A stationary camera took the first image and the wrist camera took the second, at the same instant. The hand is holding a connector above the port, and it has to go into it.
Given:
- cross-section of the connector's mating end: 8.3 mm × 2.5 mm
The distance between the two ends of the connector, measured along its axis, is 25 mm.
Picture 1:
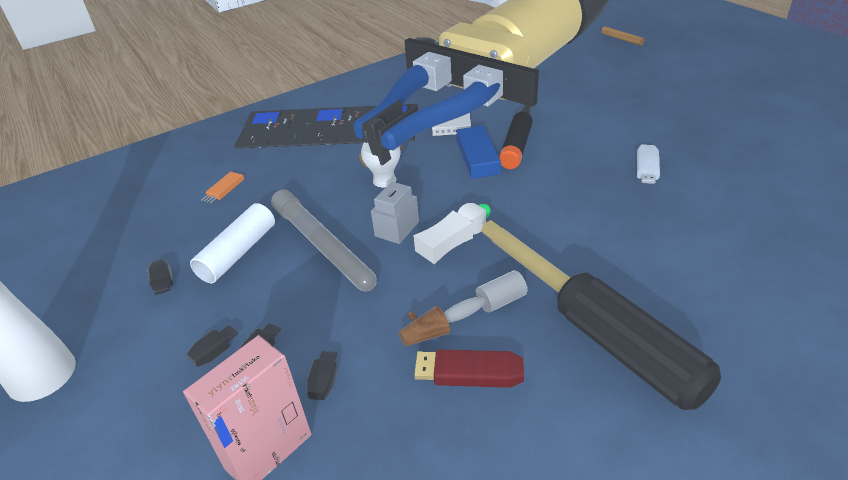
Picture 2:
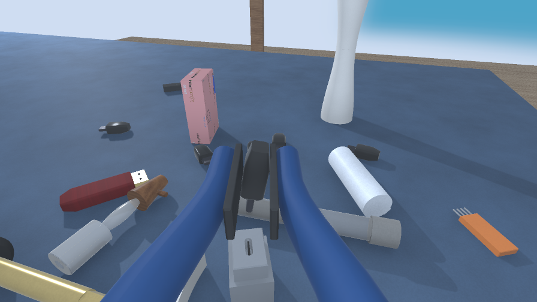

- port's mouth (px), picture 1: x=392, y=192
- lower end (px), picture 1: x=386, y=161
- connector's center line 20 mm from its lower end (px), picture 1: x=376, y=129
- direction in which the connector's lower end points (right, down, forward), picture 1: [0.23, 0.78, 0.58]
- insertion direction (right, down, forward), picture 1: [0.07, 0.76, 0.65]
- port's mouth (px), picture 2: x=248, y=246
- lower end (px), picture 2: x=249, y=205
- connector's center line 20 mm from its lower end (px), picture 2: x=257, y=159
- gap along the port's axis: 0.0214 m
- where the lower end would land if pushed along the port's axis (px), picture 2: x=251, y=244
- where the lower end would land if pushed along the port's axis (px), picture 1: x=390, y=192
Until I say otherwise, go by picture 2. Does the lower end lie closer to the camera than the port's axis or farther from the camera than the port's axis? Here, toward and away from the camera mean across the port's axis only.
farther
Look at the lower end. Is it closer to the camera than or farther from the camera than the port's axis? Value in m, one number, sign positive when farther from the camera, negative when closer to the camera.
+0.0009
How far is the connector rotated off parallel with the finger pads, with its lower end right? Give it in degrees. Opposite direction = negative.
-10
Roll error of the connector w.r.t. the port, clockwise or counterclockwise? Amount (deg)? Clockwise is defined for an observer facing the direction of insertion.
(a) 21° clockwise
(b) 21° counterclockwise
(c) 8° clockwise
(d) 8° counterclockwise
c
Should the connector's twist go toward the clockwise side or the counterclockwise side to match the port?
counterclockwise
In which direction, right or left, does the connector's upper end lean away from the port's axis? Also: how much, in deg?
right, 10°
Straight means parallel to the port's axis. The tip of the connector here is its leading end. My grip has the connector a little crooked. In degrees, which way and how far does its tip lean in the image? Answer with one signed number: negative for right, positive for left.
10°
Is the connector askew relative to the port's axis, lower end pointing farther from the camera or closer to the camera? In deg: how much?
closer, 1°
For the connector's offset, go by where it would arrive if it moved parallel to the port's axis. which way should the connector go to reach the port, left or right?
left
